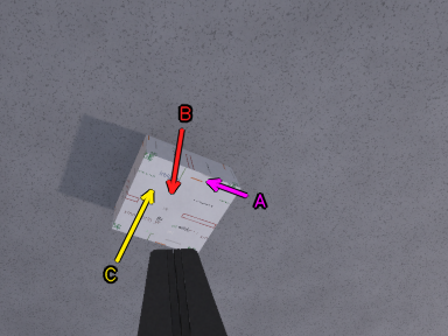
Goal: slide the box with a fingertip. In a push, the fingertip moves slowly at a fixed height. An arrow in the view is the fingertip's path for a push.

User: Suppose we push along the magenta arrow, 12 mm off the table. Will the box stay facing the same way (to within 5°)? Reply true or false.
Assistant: false

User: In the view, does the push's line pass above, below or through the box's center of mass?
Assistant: Above it

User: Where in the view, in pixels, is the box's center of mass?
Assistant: (172, 197)

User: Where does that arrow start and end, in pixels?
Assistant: From (245, 195) to (209, 181)
